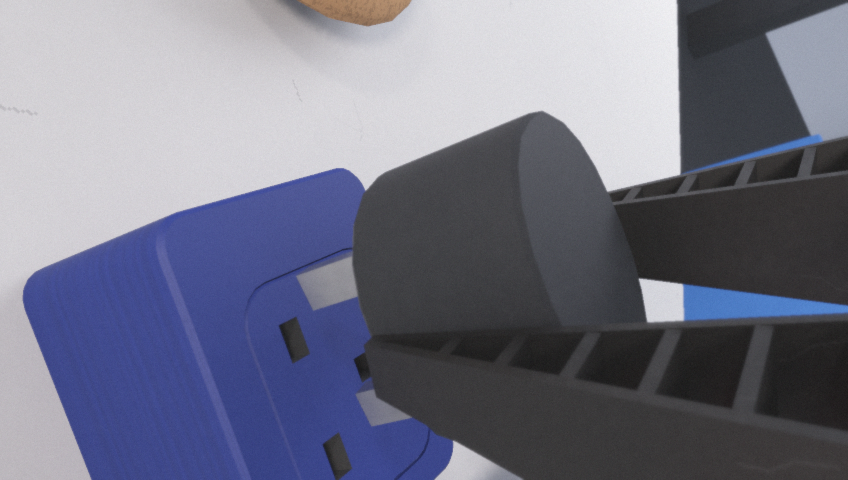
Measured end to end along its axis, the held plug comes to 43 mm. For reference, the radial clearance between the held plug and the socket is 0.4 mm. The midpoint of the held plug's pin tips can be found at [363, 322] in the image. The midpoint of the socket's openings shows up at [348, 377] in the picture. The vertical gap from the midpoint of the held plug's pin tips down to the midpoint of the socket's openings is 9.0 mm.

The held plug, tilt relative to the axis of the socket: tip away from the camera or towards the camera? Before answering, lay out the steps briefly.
Tip at [363, 322]
30 mm back along its center line: [513, 277]
If it were straight, that would be at [509, 287]
The difference has a component of 6.8 px away from the camera
At about 3.07 px/mm, that's 6.8 / 3.07 = 2.2 mm
Its tail end leans asin(2.2 / 30) = 4° that way, so its tip points towards the camera
So: towards
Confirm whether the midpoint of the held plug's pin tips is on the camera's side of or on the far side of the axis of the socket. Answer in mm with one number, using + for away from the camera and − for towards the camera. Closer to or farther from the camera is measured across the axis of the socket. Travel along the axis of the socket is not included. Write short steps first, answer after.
Tip at [363, 322], socket at [348, 377]
Gap along the axis ≈ 9.0 mm
Pushed straight in, it lands at [326, 331]
Its miss has a component of 12.3 px towards the camera
Scale that way ≈ 3.67 px/mm
Offset = 12.3 / 3.67 = 3.4 mm
So: -3.4
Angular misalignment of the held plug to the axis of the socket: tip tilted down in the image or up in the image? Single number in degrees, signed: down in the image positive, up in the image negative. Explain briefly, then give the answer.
Tip at [363, 322]
30 mm back along its center line: [513, 277]
If it were straight, that would be at [509, 287]
The difference has a component of 9.3 px up in the image
At about 6.42 px/mm, that's 9.3 / 6.42 = 1.4 mm
Its tail end leans asin(1.4 / 30) = 3° that way, so its tip points down in the image
So: 3
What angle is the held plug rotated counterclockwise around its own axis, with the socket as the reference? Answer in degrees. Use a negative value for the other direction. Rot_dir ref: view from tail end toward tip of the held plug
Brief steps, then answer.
Across its tip, its midline runs from [328, 251] to [397, 391]
Matched to the socket, that would run from [334, 247] to [392, 396]
So it's rolled about 8° counterclockwise
So: 8
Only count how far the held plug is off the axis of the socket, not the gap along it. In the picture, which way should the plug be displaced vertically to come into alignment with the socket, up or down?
Down
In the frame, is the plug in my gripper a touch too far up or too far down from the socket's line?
up
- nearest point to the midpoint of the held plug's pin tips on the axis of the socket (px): [385, 370]
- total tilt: 5°
